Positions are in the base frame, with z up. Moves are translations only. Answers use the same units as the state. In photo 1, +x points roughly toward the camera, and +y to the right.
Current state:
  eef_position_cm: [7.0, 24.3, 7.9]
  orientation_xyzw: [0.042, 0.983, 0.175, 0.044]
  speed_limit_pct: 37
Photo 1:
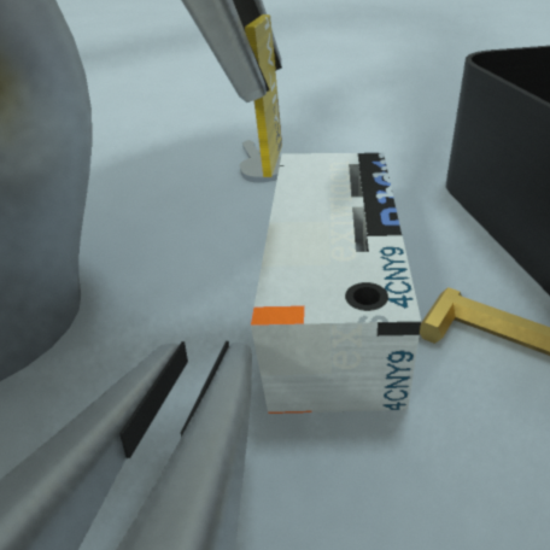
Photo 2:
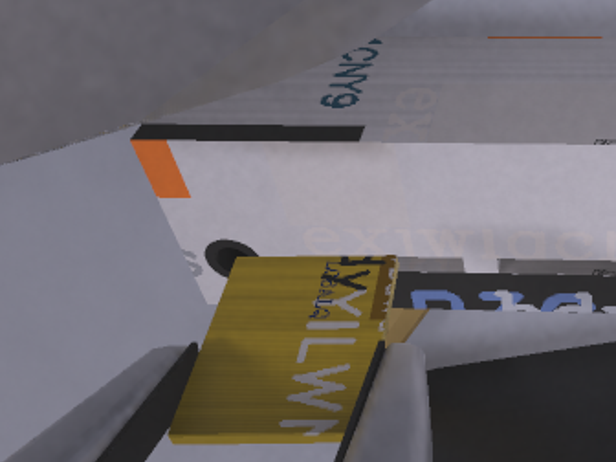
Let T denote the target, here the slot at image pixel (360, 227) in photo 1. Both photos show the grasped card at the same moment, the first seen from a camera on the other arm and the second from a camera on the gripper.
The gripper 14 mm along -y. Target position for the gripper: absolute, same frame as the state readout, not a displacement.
[7.0, 22.9, 7.9]
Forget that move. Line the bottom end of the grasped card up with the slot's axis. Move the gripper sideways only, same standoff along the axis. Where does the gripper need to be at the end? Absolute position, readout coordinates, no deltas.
[6.8, 26.7, 7.9]
